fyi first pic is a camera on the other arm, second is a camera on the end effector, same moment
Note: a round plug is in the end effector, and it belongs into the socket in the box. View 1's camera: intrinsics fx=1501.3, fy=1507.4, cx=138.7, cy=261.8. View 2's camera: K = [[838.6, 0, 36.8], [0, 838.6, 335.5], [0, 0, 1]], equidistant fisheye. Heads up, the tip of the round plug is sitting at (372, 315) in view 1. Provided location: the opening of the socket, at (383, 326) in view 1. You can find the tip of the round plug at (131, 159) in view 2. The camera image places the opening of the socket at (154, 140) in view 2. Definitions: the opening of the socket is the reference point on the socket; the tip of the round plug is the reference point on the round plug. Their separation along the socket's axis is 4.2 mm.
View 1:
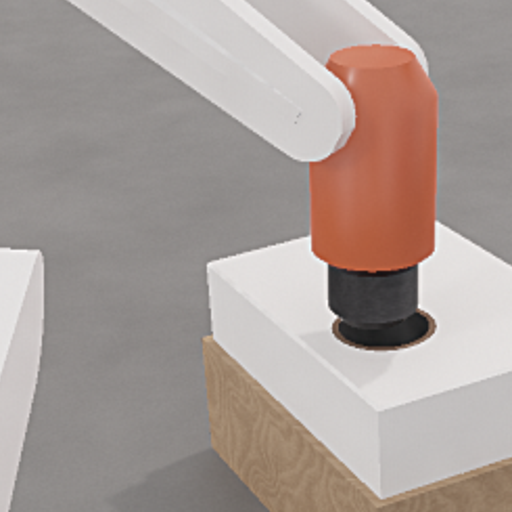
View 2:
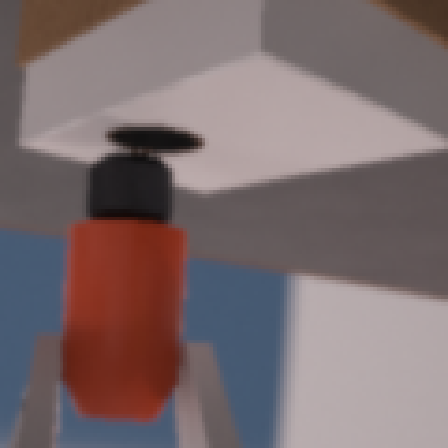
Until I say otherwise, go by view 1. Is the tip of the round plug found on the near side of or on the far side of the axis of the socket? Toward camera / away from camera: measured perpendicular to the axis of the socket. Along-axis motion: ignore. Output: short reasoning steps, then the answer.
View 1: leading end at (372, 315), socket at (383, 326)
View 2: leading end at (131, 159), socket at (154, 140)
Let g be the gap along the axis, d the offset away from view 1's camera, and s the offset to the right in view 1
s ≈ -1.9 mm
In view 1 it looks 2.0 mm out along the axis: 0.89 g + 0.46 d = 2.0
In view 2 it looks -4.2 mm across the axis (right is positive): 0.91 d + 0.42 s = -4.2
Solving: g = 4.2 mm, d = -3.7 mm
So: Near side
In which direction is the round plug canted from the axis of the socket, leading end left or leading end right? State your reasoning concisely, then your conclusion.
Leading end at (372, 315)
30 mm back along its center line: (372, 162)
If it were straight, that would be at (366, 163)
The difference has a component of 5.8 px right
At about 5.71 px/mm, that's 5.8 / 5.71 = 1.0 mm
Its tail end leans asin(1.0 / 30) = 2° that way, so its leading end points left
So: Left
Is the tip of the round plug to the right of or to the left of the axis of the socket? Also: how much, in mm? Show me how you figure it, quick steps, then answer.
Leading end at (372, 315), socket at (383, 326)
Gap along the axis ≈ 4.2 mm
Pushed straight in, it lands at (373, 336)
Its miss has a component of 10.4 px left
Scale that way ≈ 5.4 px/mm
Offset = 10.4 / 5.4 = 1.9 mm
So: Left, 1.9 mm
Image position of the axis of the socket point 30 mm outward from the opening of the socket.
(378, 177)
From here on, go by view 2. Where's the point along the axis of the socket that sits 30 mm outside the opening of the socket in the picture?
(143, 293)
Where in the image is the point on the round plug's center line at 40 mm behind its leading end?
(120, 367)
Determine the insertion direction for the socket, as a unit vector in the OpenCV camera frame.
[0.09, -0.99, 0.05]
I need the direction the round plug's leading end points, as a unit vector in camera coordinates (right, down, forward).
[0.06, -1.00, 0.03]
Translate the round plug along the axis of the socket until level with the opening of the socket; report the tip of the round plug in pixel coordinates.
(133, 138)
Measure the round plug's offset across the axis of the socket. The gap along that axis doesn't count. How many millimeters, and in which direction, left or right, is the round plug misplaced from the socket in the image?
4.2 mm, left
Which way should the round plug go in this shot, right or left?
It should go right.
